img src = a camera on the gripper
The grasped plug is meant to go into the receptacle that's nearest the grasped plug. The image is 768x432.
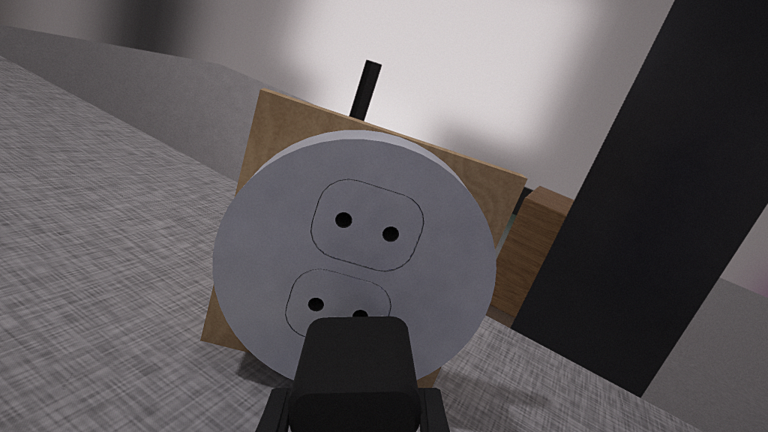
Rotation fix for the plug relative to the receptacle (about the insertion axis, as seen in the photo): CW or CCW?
CW
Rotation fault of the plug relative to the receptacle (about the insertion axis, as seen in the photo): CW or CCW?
CCW
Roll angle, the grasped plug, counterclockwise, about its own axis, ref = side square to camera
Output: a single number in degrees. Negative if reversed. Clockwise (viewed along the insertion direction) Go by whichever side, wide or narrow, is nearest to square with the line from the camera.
3
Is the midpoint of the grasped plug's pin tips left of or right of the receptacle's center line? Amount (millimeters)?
9 mm right
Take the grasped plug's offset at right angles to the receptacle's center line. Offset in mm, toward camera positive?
-2 mm
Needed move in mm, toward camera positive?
2 mm
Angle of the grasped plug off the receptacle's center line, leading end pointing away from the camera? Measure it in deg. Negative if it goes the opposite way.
6
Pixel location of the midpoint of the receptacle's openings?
(338, 310)
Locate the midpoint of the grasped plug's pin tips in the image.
(359, 319)
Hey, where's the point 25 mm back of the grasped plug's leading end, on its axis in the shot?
(357, 352)
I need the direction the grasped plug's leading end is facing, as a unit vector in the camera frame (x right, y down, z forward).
[-0.03, -0.25, 0.97]
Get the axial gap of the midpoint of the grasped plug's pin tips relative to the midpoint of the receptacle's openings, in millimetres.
2
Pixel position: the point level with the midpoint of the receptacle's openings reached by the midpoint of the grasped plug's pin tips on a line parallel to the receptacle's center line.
(359, 316)
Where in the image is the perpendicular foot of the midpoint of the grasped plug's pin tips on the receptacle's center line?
(337, 313)
